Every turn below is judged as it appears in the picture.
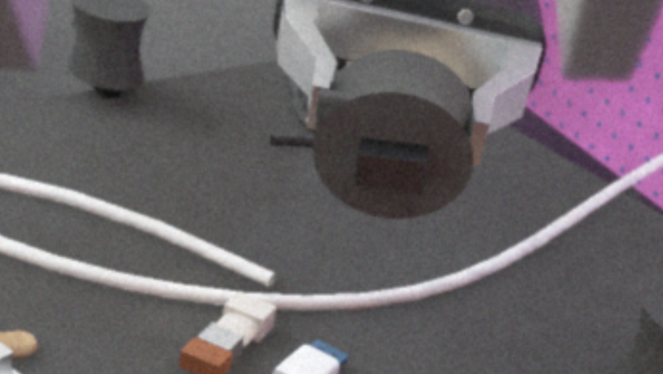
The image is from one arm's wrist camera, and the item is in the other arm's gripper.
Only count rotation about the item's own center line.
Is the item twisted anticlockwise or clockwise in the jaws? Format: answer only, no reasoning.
Anticlockwise
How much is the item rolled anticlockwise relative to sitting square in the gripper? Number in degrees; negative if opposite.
6
